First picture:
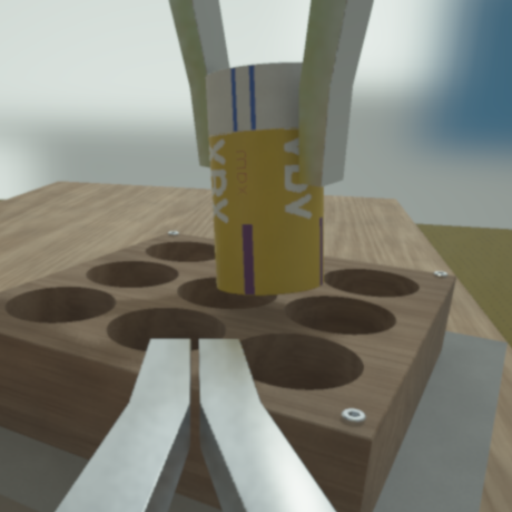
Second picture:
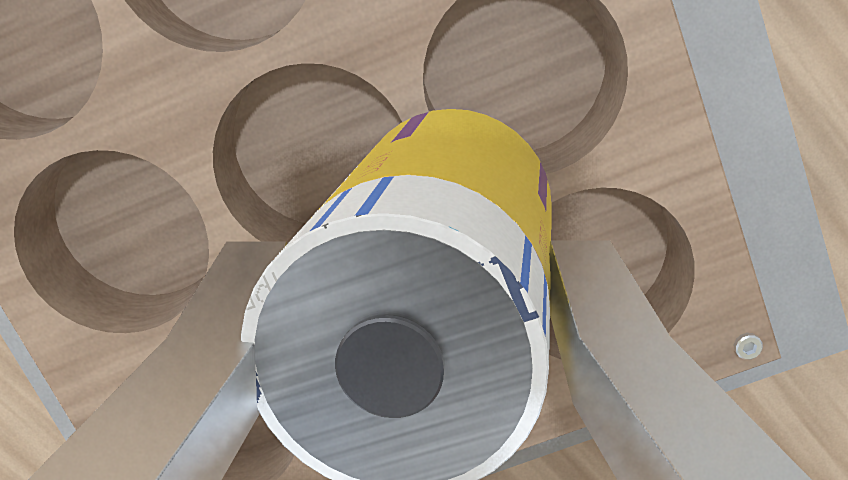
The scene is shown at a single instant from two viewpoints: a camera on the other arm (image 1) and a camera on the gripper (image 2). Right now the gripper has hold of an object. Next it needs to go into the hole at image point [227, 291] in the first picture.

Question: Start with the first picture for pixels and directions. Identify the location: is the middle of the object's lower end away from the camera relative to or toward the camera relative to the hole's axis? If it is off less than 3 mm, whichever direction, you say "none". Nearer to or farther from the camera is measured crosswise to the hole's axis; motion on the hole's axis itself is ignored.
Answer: Toward

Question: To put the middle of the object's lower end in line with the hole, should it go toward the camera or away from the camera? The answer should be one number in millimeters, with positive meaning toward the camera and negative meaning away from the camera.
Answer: -21

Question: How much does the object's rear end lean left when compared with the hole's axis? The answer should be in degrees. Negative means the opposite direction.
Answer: +6

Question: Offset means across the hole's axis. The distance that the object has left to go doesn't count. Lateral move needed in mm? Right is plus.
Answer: -14 mm

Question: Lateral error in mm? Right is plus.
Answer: 14 mm

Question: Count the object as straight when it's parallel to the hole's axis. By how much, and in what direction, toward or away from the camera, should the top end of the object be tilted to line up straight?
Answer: 6° toward the camera
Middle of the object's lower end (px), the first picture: (269, 284)
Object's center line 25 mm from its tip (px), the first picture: (267, 202)
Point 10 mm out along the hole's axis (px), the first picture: (228, 264)
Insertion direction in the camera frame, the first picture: [-0.02, 0.92, 0.39]
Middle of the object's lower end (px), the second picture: (453, 205)
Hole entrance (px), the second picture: (312, 163)
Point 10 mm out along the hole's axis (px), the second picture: (305, 178)
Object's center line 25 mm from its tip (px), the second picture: (434, 253)
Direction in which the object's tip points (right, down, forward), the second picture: [0.14, -0.31, 0.94]
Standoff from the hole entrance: 10 mm
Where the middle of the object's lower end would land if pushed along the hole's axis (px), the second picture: (451, 189)
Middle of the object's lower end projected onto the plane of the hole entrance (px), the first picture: (267, 315)

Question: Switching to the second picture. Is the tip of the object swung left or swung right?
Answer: It's swung right.

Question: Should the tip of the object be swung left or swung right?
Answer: It should be swung left.

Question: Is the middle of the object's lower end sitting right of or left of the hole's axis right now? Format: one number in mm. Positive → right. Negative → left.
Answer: +25
